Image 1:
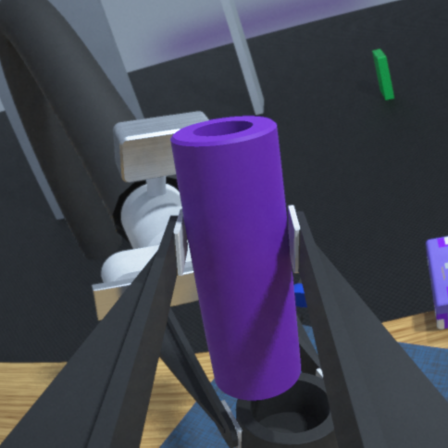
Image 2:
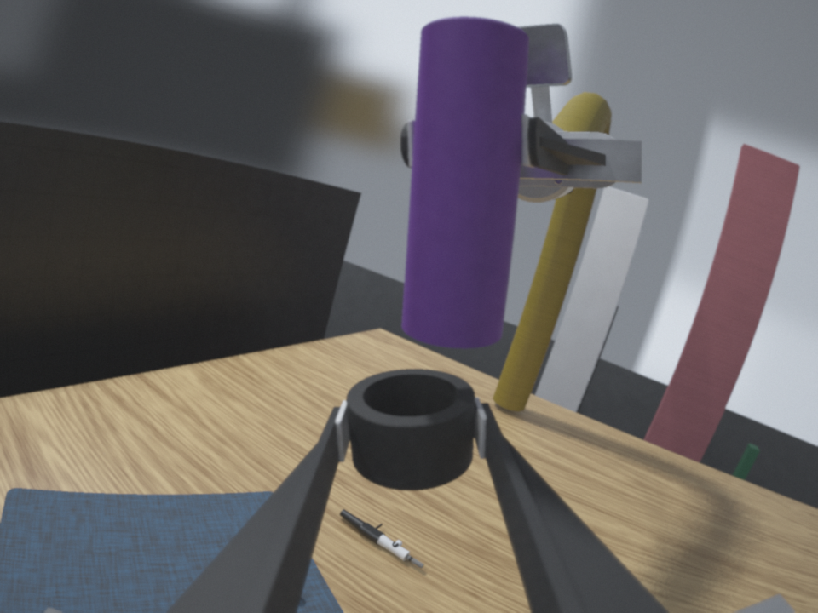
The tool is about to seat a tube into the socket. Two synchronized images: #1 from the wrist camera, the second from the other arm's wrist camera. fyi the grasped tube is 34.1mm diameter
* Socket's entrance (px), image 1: (290, 404)
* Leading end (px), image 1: (257, 370)
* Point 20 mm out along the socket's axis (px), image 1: (292, 370)
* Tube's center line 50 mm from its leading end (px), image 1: (241, 263)
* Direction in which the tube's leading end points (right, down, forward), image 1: [0.13, 0.97, 0.19]
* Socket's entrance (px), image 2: (410, 393)
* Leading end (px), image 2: (452, 328)
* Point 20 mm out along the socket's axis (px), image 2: (408, 341)
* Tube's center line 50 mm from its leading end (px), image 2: (465, 179)
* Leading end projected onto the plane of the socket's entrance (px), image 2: (451, 394)
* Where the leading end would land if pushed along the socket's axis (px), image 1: (257, 413)
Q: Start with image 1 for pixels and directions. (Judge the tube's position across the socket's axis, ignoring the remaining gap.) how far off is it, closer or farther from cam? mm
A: closer, 6 mm
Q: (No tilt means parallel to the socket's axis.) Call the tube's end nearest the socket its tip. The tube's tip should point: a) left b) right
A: a
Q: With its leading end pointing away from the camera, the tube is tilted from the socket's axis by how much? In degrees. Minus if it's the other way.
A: 0.8
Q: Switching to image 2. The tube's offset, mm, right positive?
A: 15 mm
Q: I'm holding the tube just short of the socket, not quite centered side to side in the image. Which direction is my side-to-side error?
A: Rightward.
